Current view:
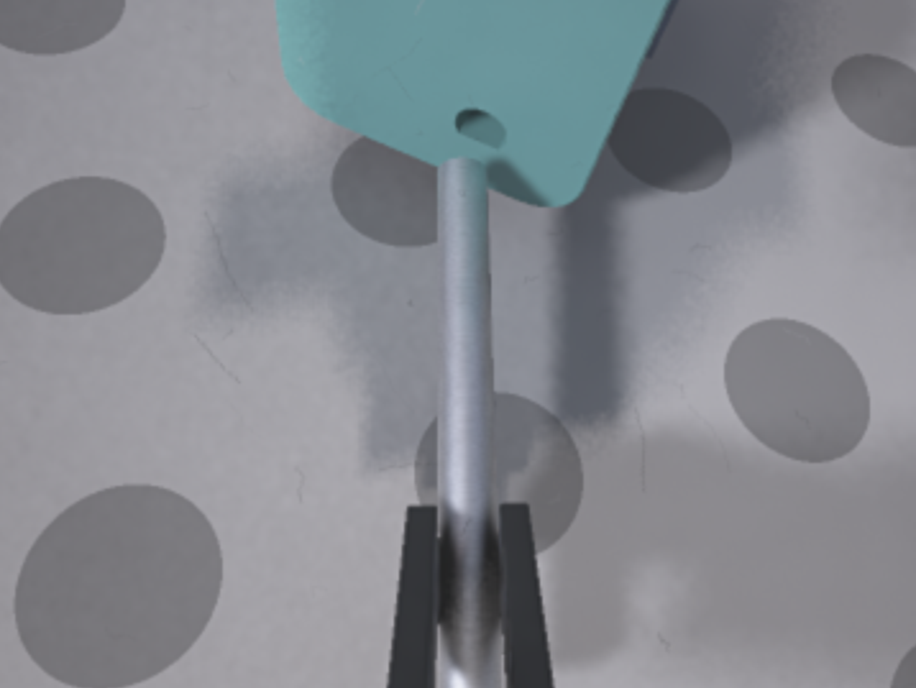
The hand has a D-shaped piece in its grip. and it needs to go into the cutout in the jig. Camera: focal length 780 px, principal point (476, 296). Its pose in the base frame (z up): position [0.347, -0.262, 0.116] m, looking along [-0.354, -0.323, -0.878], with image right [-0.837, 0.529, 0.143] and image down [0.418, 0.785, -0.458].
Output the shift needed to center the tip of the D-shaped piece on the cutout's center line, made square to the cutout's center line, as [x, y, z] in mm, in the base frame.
[0.0, 0.0, 3.6]

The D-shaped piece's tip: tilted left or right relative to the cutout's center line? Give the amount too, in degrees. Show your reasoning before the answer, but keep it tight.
Tip at (462, 171)
50 mm back along its center line: (467, 476)
If it were straight, that would be at (320, 438)
The difference has a component of 149.1 px right
At about 7.25 px/mm, that's 149.1 / 7.25 = 20.6 mm
Its tail end leans asin(20.6 / 50) = 24° that way, so its tip points left
So: left, 24 degrees

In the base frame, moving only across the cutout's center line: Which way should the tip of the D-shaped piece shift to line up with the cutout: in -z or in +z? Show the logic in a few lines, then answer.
Move right ≈ -0.6 mm, along [-0.57, 0.80, -0.17]
Move away from the camera ≈ -3.6 mm, along [0.10, -0.14, -0.99]
z: -0.6 × -0.17 + -3.6 × -0.99 = 3.7 mm
So: +z

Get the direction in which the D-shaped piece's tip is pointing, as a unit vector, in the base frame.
[-0.51, -0.86, 0.07]

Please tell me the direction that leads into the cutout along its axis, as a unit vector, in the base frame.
[-0.81, -0.58, 0.00]

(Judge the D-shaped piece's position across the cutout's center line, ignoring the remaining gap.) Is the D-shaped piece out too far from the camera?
Yes

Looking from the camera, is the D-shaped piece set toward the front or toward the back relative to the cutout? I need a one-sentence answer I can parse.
It is set toward the back.

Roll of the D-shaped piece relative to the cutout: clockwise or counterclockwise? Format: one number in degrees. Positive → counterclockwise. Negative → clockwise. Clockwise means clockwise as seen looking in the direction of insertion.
7

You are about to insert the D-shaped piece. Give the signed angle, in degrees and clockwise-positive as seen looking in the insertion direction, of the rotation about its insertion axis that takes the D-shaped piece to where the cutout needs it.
+7°

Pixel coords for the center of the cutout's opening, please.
(480, 130)

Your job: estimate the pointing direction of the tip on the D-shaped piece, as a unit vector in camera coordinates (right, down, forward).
[-0.02, -0.92, 0.40]

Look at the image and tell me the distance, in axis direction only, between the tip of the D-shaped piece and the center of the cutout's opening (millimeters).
6.5 mm

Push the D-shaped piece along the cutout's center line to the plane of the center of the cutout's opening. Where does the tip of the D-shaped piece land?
(477, 144)
